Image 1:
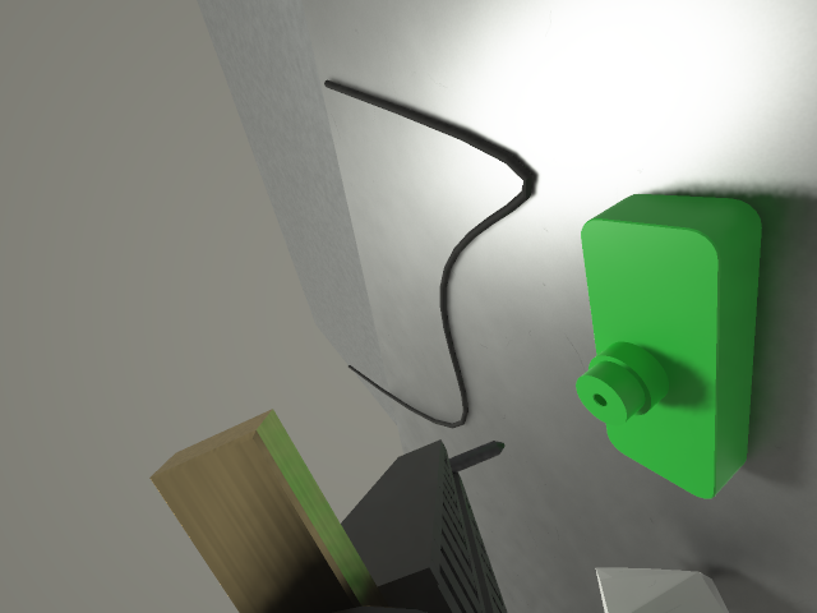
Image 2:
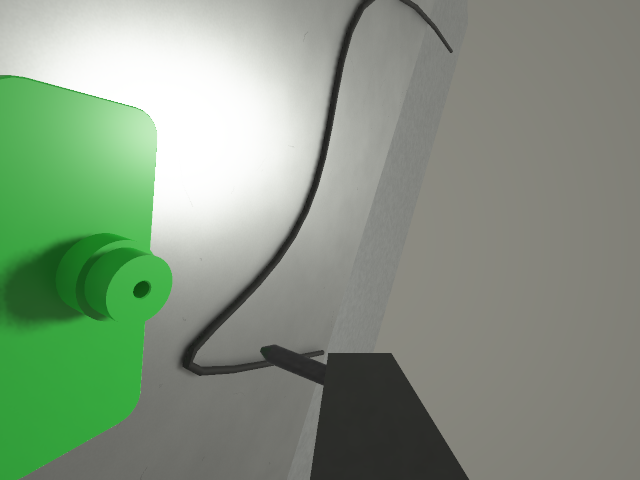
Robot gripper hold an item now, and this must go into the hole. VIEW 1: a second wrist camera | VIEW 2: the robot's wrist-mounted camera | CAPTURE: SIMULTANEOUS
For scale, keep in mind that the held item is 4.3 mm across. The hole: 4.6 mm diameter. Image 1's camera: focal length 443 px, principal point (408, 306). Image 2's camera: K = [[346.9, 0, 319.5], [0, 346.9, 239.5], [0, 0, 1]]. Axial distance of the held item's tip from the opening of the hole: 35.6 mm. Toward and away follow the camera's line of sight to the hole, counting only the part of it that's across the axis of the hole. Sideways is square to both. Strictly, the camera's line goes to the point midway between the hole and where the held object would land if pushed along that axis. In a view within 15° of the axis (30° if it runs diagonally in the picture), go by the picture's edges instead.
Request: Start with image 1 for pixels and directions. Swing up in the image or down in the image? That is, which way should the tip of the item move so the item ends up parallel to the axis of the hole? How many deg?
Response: 14.7° up

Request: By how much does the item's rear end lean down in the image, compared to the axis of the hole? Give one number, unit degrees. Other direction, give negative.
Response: -14.7

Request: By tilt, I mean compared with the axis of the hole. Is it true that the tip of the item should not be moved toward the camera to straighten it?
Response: Yes

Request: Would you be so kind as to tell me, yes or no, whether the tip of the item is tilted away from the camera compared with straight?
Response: No
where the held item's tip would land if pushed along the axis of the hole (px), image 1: (583, 380)
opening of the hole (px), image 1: (600, 400)
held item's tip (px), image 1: (504, 444)
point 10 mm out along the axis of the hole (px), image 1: (579, 418)
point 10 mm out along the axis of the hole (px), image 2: (168, 301)
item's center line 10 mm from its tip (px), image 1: (473, 456)
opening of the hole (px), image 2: (142, 289)
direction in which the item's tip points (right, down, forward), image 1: [0.93, -0.30, 0.20]
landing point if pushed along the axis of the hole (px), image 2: (159, 304)
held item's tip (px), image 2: (261, 349)
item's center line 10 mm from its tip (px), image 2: (300, 365)
